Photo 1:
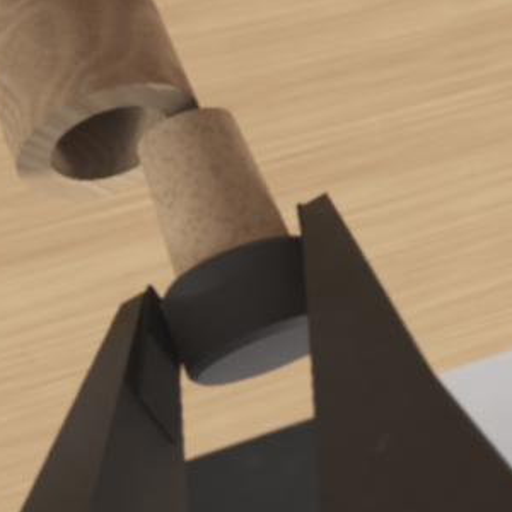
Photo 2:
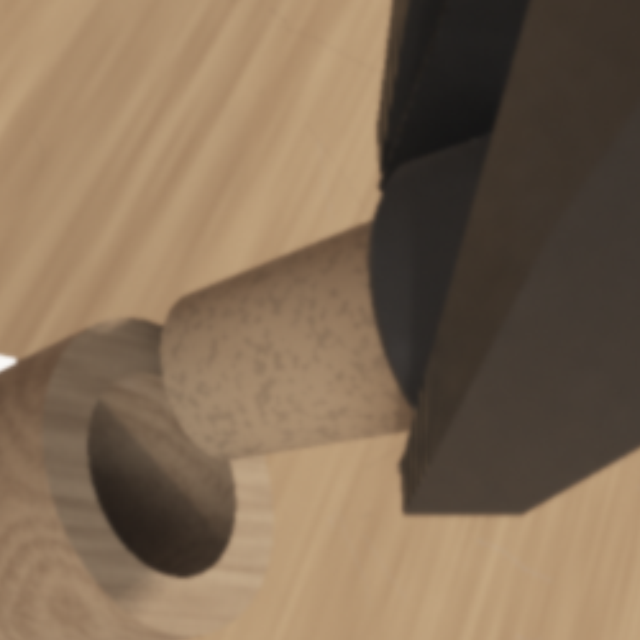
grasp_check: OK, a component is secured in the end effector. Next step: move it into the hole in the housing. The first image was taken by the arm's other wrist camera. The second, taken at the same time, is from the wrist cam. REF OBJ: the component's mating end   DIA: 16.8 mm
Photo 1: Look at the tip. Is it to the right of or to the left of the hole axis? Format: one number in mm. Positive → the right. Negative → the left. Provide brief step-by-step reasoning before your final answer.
Tip at [185, 134], hole at [111, 144]
Gap along the axis ≈ 1.9 mm
Pushed straight in, it lands at [181, 123]
Its miss has a component of 72.5 px to the right
Scale that way ≈ 7.02 px/mm
Offset = 72.5 / 7.02 = 10.3 mm
Answer: 10.3

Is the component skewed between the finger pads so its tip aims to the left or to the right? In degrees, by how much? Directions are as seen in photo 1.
3° right

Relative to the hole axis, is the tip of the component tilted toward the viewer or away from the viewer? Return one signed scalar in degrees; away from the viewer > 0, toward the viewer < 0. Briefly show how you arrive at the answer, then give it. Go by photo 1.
Tip at [185, 134]
30 mm back along its center line: [259, 324]
If it were straight, that would be at [261, 314]
The difference has a component of 9.3 px away from the viewer
At about 2.62 px/mm, that's 9.3 / 2.62 = 3.5 mm
Its tail end leans asin(3.5 / 30) = 7° that way, so its tip points toward the viewer
Answer: -7

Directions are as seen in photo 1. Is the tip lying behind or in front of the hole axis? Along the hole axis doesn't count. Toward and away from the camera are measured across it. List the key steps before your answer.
Photo 1: tip at [185, 134], hole at [111, 144]
Photo 2: tip at [213, 376], hole at [164, 474]
Let g be the gap along the axis, d the offset away from photo 1's camera, and s the offset to the right in photo 1
s ≈ 10.3 mm
In photo 1 it looks 2.3 mm out along the axis: 0.86 g + 0.52 d - 0.02 s = 2.3
In photo 2 it looks -6.4 mm across the axis (down is positive): 0.69 d - 0.73 s = -6.4
Solving: g = 1.9 mm, d = 1.6 mm
Answer: Behind
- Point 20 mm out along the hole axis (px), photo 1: [158, 263]
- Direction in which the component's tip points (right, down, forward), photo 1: [-0.36, -0.90, 0.25]
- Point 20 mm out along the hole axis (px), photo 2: [356, 403]
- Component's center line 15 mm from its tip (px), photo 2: [365, 333]
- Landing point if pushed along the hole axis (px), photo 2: [197, 382]
